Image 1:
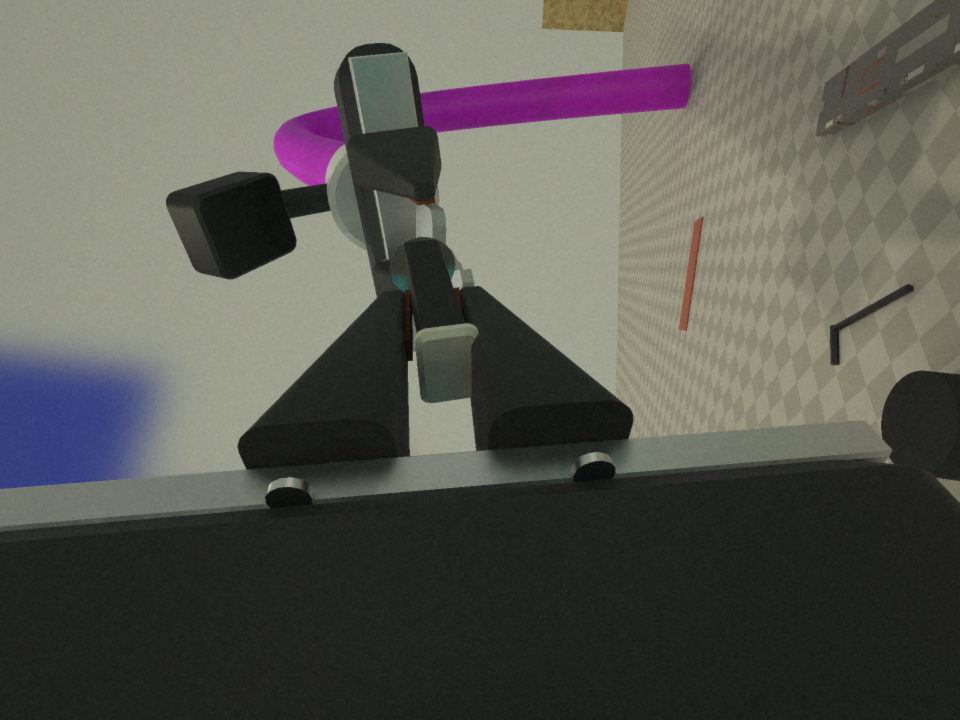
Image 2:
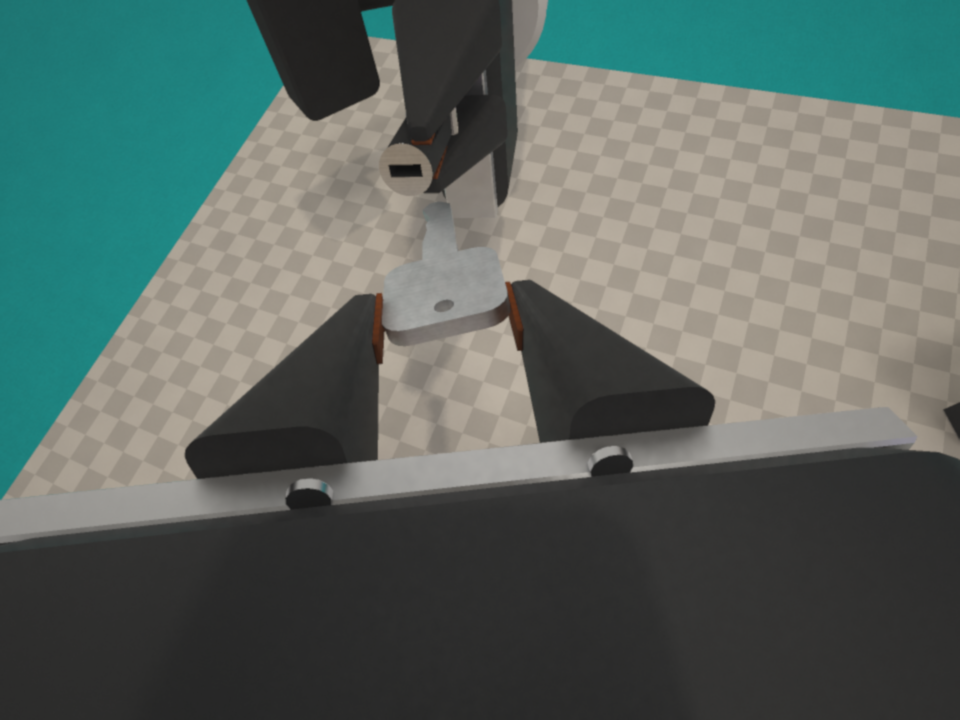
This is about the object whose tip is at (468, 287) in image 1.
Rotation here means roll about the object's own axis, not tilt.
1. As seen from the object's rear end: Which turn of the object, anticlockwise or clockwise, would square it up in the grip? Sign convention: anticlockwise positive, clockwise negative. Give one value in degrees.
-9
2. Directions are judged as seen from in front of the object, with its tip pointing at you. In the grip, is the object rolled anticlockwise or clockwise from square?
Clockwise
